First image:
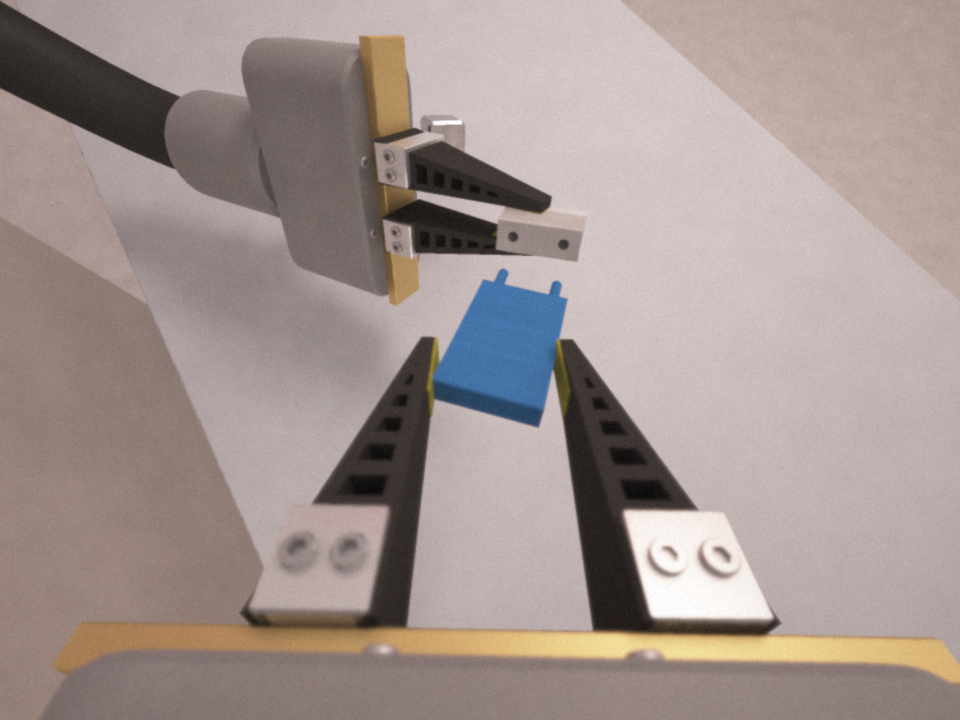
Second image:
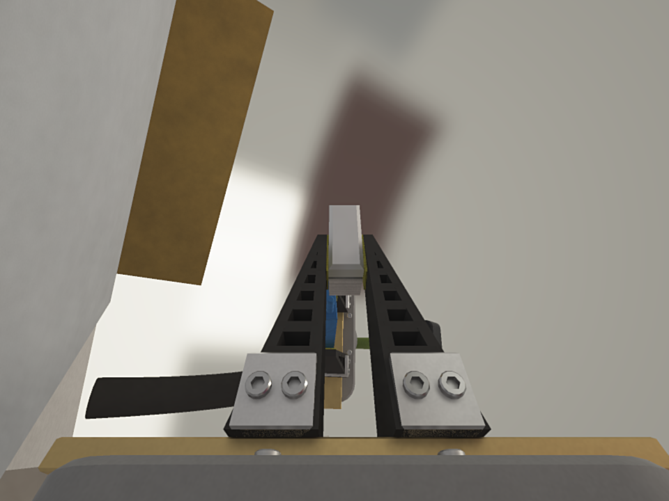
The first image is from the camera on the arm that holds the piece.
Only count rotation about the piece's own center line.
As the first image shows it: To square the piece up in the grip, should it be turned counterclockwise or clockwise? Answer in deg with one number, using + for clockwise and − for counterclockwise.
-5
